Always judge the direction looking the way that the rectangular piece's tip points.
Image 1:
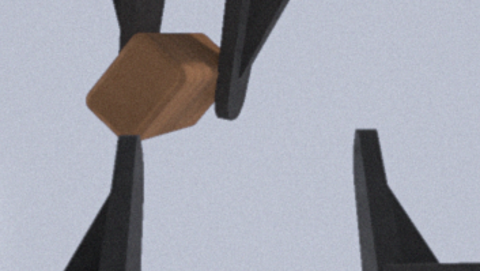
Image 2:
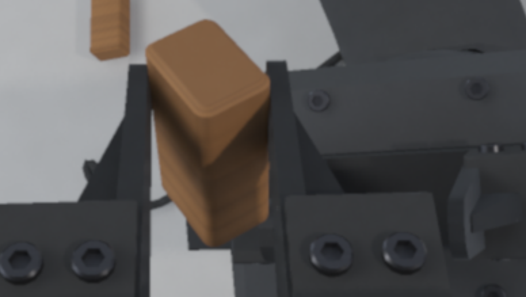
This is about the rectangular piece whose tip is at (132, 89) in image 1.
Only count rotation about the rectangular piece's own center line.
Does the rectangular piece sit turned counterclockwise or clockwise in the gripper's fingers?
Counterclockwise
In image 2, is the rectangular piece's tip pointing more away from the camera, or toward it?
Away
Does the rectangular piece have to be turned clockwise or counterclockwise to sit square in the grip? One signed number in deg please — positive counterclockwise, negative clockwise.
-31
